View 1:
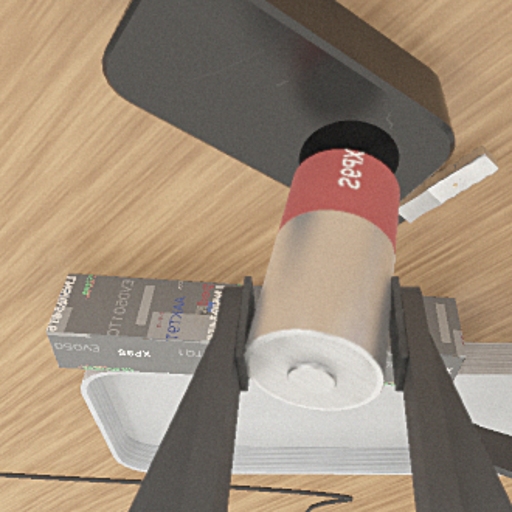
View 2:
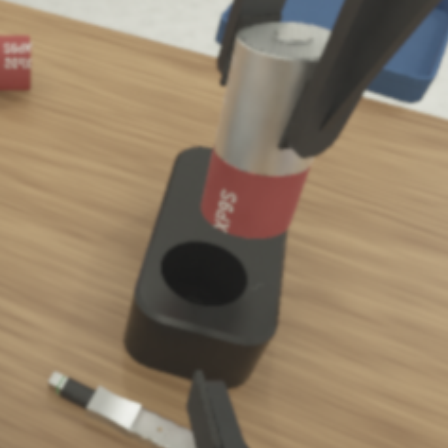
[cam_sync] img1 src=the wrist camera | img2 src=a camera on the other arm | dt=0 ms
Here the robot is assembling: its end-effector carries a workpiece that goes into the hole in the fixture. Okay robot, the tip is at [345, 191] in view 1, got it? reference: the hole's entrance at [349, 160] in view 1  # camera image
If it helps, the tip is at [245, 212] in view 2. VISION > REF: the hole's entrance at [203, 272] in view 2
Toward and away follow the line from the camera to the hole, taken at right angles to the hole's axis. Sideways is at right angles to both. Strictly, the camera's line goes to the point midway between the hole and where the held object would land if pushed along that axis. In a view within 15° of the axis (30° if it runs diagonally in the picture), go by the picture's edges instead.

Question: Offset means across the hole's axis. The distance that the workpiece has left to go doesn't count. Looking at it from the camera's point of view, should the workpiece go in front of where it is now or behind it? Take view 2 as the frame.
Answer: front
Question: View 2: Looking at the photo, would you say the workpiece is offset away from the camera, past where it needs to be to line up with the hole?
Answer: Yes
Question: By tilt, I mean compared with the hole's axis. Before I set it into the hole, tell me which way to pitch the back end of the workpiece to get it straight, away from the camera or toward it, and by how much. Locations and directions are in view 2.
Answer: Toward the camera by 7°
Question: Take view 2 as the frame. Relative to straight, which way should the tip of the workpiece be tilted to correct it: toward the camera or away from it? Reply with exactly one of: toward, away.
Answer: away
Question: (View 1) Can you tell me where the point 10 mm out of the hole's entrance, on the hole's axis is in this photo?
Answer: [350, 185]
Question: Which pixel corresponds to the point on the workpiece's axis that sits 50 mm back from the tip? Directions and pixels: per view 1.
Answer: [312, 374]
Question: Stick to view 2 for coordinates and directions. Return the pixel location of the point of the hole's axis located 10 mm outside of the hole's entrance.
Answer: [211, 250]
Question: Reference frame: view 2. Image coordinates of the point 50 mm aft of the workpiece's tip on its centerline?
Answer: [293, 38]
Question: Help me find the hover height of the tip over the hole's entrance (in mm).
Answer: 22 mm
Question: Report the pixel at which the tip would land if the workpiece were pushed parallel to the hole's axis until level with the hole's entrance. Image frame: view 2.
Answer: [225, 262]
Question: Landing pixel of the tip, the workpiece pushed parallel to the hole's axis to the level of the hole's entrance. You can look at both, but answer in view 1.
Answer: [343, 135]
